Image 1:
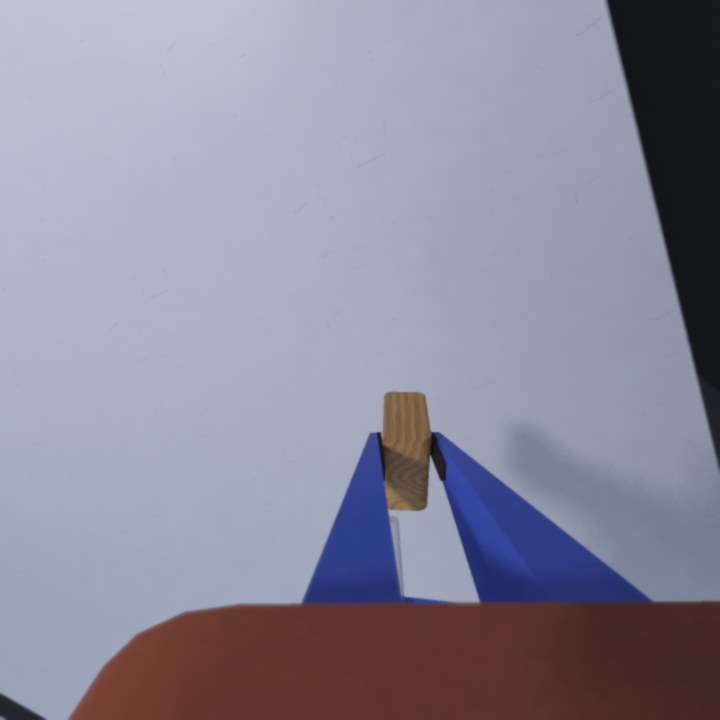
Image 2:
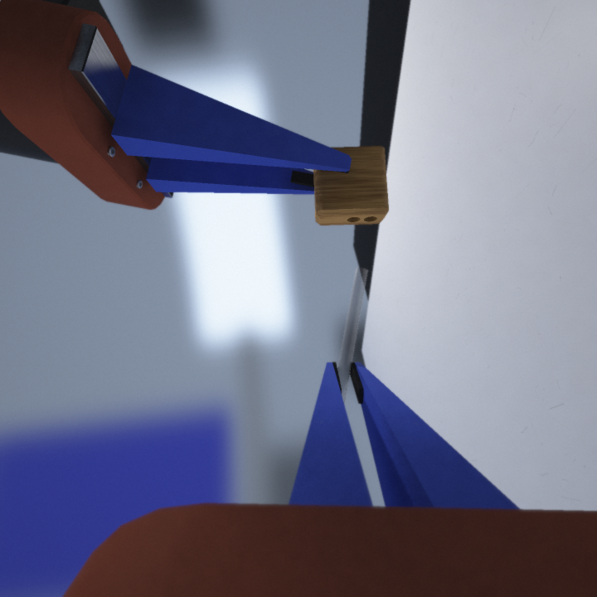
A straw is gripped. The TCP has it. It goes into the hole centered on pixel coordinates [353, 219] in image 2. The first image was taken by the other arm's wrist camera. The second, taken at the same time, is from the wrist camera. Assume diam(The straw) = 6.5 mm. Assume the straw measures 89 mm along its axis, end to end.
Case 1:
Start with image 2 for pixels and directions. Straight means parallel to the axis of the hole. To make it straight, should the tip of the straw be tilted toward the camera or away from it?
The tip should be tilted 7° toward the camera.
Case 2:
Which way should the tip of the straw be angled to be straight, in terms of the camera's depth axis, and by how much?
Toward the camera, 7°
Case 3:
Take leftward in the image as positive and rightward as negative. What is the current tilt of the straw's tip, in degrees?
-13°
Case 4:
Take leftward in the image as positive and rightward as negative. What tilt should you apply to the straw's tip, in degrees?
13°
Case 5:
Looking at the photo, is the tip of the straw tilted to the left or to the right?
To the right.
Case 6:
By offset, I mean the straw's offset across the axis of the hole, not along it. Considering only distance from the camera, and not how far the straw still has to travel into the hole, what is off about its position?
It is too far from the camera
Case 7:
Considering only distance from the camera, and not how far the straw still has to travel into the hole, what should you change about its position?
Move it closer to the camera
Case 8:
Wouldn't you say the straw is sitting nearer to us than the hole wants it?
No
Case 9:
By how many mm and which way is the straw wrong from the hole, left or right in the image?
2.9 mm right
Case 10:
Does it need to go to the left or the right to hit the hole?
left
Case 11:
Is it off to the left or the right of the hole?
right
